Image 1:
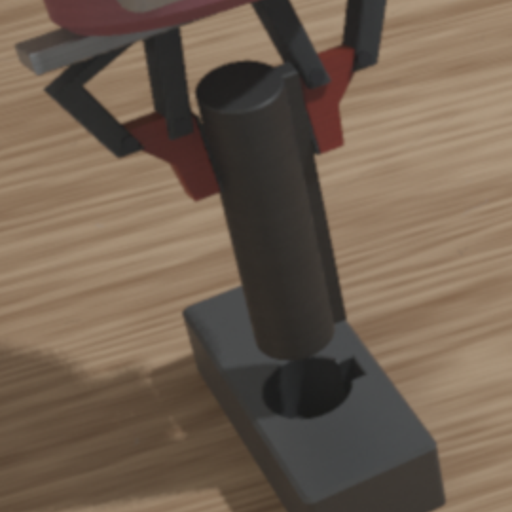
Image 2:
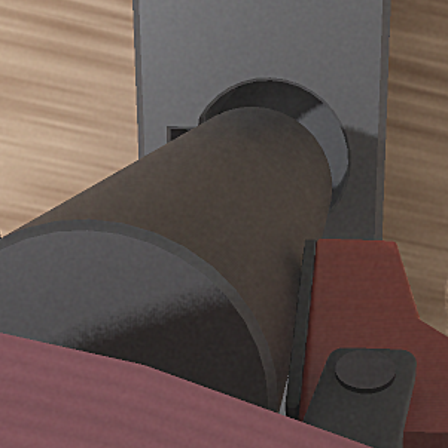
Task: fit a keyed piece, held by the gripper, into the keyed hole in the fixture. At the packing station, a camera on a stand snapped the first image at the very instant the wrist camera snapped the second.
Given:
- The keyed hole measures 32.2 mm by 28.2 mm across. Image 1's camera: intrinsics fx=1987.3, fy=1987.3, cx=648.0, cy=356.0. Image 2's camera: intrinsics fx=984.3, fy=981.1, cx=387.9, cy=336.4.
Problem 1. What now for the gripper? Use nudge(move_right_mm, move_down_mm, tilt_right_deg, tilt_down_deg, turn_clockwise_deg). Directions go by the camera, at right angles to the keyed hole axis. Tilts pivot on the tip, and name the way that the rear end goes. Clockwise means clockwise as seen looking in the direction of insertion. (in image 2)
nudge(0.3, -1.1, 0, 0, 0)
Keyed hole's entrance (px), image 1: (307, 386)
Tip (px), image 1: (295, 334)
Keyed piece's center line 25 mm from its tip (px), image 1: (281, 274)
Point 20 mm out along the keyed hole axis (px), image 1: (297, 340)
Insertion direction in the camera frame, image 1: [0.04, 0.72, 0.69]
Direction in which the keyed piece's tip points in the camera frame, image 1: [0.04, 0.72, 0.69]
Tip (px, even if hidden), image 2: (255, 184)
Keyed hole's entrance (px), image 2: (270, 160)
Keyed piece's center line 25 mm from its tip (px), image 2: (234, 213)
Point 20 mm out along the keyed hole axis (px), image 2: (258, 176)
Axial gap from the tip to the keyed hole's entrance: 22 mm
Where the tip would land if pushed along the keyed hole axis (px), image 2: (269, 166)
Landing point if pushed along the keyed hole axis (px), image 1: (306, 384)

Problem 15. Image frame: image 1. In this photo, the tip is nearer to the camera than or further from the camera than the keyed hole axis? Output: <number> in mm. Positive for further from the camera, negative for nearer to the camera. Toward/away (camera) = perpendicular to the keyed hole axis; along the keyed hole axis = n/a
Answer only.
1
